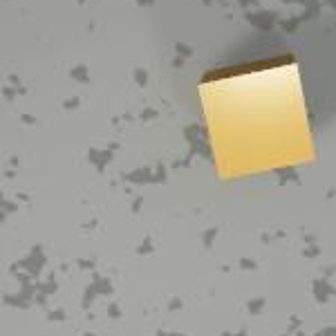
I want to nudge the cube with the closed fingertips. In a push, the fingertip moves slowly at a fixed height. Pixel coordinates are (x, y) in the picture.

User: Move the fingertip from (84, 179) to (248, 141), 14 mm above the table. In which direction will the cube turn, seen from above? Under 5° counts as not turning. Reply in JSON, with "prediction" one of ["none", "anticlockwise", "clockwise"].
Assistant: {"prediction": "anticlockwise"}
